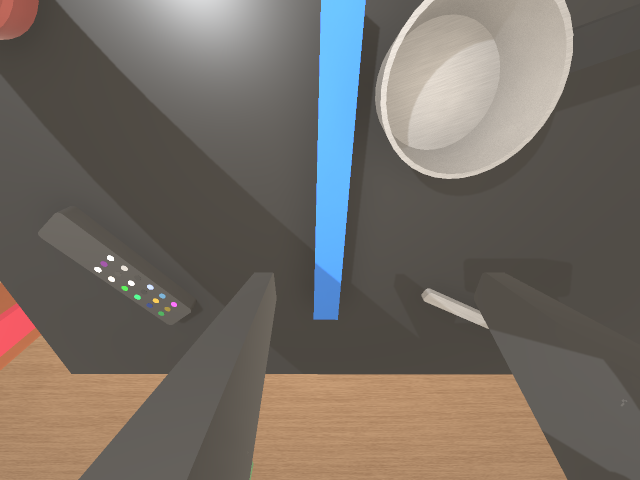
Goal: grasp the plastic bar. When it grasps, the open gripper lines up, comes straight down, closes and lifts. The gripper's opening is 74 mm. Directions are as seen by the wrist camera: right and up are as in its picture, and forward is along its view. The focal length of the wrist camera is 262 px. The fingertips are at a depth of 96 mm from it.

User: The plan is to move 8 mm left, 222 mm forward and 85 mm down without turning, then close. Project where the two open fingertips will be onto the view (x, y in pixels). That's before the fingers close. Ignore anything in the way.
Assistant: (299, 324) and (361, 324)

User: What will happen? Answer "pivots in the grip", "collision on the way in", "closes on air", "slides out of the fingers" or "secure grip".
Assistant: closes on air

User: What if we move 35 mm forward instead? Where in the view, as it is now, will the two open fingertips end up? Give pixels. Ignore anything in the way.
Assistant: (287, 273) and (436, 273)

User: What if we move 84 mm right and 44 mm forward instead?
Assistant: (447, 271) and (586, 270)
